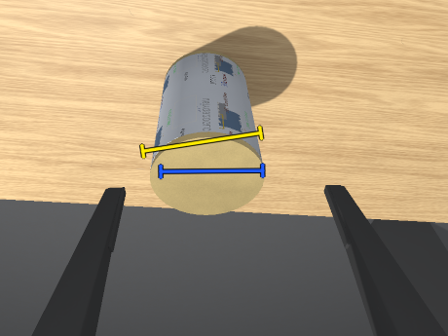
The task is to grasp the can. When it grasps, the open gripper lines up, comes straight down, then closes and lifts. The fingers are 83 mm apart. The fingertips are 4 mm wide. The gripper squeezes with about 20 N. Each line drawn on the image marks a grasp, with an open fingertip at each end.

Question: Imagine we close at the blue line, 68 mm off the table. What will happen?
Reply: It slips out as the fingers close.
